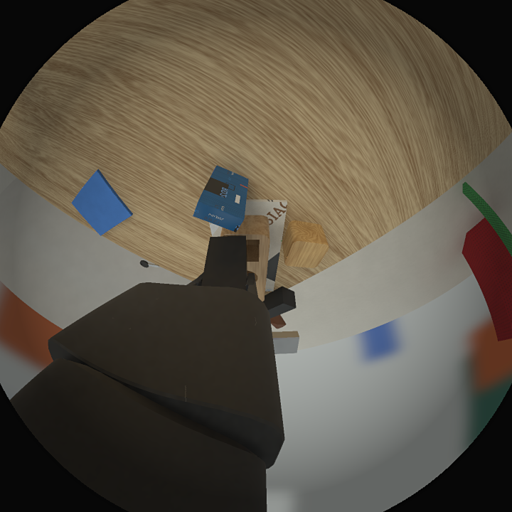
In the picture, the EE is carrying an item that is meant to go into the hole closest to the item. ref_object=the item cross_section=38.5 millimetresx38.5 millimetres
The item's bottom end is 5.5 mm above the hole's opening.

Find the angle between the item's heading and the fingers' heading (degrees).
40 degrees
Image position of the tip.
(229, 248)
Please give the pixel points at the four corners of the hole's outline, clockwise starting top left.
(223, 239), (259, 239), (258, 261), (228, 261)
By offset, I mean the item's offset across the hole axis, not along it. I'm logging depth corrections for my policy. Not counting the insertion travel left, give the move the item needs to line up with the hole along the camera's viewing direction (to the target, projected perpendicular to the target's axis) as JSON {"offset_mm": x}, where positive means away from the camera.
{"offset_mm": 8.7}
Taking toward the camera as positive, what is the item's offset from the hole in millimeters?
8.7 mm
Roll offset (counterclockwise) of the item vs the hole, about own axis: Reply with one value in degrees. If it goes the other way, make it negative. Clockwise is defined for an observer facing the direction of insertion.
0
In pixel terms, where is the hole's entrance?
(242, 251)
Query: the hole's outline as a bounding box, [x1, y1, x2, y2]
[223, 239, 259, 261]
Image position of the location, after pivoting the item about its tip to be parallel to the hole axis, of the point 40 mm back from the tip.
(225, 278)
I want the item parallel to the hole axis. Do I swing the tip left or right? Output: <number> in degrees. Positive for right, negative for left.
3
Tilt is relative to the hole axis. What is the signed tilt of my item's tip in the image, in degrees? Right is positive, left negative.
-3°
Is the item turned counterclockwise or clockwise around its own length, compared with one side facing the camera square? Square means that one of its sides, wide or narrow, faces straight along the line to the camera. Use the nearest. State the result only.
Counterclockwise
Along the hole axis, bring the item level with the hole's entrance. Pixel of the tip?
(230, 244)
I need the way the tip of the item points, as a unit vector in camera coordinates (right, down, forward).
[-0.04, -0.77, 0.64]
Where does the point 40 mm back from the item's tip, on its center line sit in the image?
(227, 278)
